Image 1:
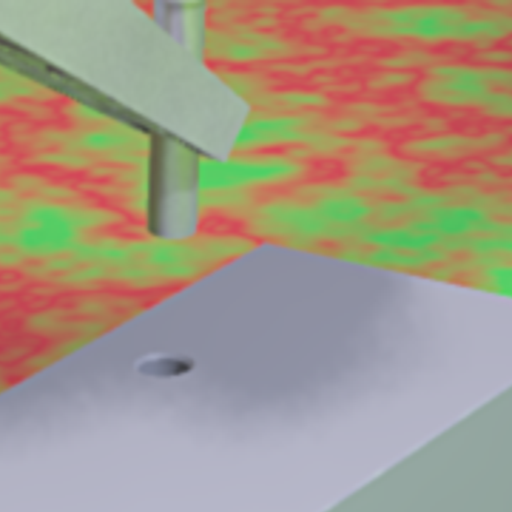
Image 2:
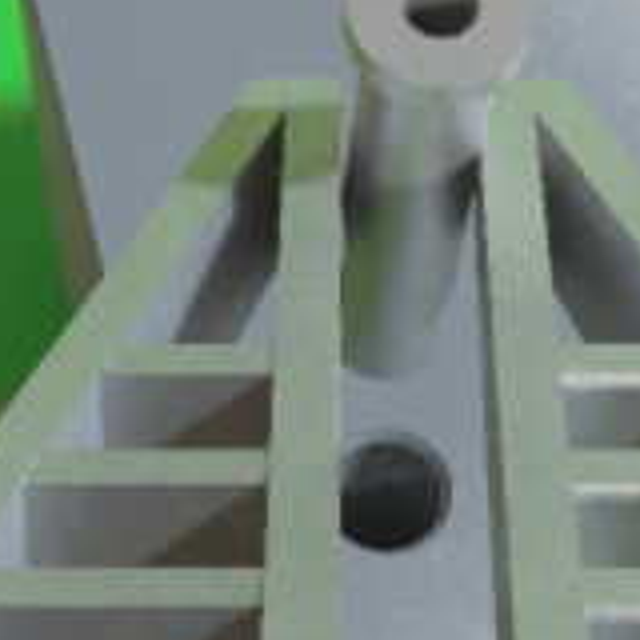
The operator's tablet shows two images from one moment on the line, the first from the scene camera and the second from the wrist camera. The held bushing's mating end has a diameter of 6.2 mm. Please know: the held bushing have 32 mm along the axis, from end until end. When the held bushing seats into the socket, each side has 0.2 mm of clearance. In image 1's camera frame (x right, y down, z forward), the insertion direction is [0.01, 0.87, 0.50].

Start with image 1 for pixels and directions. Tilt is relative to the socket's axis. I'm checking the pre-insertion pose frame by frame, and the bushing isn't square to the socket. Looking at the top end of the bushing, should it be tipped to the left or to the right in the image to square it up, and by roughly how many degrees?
To the left, about 3°
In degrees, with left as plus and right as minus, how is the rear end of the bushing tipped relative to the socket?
-3°
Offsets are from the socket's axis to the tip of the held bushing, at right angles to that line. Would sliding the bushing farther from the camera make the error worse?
Yes
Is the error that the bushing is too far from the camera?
Yes
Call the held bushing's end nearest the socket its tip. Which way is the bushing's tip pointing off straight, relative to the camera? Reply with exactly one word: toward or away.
away
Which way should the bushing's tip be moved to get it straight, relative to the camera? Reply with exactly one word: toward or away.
toward
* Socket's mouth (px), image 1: [163, 364]
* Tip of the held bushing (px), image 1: [171, 228]
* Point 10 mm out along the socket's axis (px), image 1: [162, 288]
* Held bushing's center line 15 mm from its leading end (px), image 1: [175, 112]
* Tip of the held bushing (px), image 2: [384, 325]
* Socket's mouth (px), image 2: [383, 492]
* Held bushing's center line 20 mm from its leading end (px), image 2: [417, 137]
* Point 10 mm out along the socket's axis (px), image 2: [384, 415]
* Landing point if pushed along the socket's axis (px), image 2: [383, 463]
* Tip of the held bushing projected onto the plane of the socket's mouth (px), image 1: [173, 361]
